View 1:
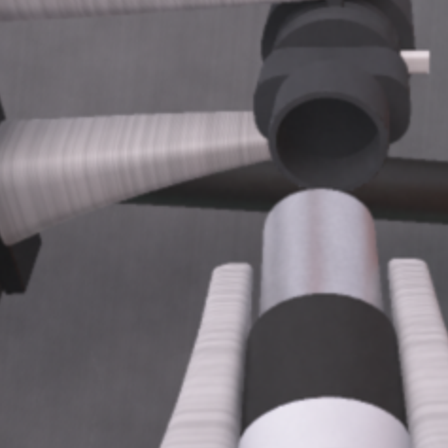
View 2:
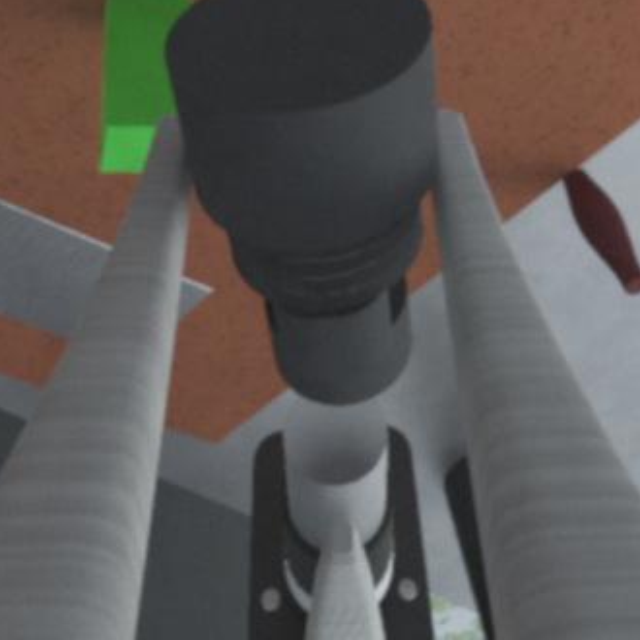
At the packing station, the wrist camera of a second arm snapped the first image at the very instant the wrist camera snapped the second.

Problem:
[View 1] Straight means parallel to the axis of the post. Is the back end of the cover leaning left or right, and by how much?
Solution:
Right, 4.6°
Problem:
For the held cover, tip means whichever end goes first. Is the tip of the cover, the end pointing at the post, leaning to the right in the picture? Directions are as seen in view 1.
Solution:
No
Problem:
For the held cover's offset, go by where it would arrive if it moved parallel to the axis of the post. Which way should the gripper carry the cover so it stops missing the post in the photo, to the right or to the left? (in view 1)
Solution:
It should carry it to the left.
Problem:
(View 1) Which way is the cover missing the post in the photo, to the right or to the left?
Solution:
It's missing it to the right.
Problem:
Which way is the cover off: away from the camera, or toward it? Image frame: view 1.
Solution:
toward
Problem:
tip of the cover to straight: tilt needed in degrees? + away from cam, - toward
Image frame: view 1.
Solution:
+4.8°
